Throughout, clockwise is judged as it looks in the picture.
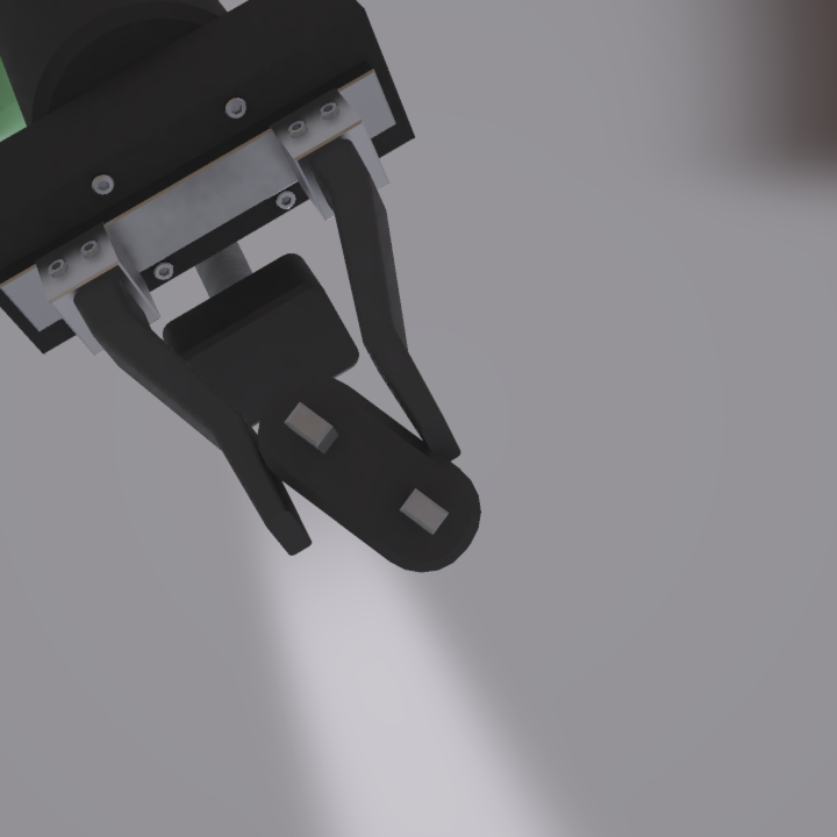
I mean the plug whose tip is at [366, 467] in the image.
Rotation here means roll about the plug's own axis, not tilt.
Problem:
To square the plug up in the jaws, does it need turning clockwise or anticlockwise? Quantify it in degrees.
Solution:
clockwise, 22°
